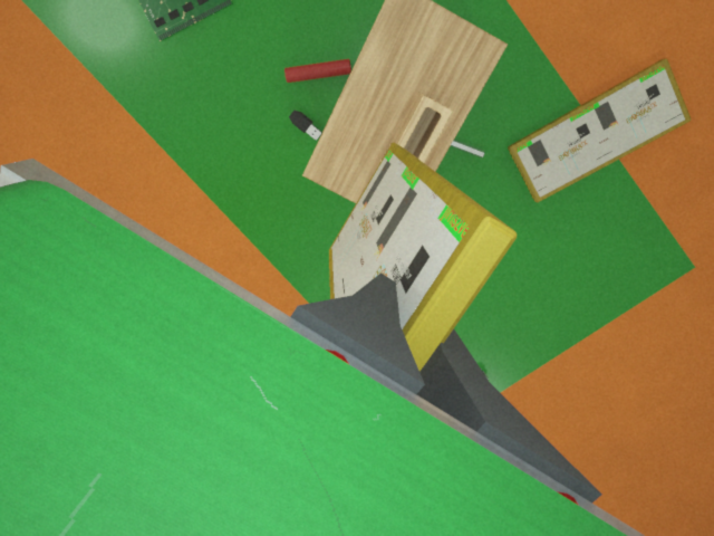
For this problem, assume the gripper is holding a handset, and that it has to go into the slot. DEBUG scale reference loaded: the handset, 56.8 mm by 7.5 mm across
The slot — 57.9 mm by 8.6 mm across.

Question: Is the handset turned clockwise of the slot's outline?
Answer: Yes.
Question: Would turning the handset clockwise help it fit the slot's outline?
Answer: No.
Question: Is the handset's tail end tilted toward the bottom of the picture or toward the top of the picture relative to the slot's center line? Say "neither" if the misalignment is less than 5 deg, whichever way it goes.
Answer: neither
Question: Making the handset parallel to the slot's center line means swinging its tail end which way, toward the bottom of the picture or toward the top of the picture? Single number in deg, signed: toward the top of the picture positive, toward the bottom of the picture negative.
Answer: -1
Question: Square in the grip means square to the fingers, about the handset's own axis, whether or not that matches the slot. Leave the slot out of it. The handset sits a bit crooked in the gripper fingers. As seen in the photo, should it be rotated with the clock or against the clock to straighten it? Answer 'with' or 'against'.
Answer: with
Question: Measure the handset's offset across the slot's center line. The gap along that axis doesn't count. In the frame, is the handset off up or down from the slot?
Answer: down
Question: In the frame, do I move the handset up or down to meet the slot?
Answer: up
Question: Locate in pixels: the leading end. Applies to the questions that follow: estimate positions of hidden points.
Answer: [366, 201]
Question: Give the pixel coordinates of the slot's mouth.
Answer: [404, 165]
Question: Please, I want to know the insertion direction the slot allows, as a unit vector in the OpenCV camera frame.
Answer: [0.07, -0.34, 0.94]
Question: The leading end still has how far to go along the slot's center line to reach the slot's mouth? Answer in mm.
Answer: Hard to tell from nearly end-on: about 10 to 37 mm. A look from the side would settle it.
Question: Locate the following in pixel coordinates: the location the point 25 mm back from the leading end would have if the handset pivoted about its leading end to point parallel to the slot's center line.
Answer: [362, 215]
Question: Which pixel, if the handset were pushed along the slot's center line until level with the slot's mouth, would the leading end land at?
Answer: [369, 188]
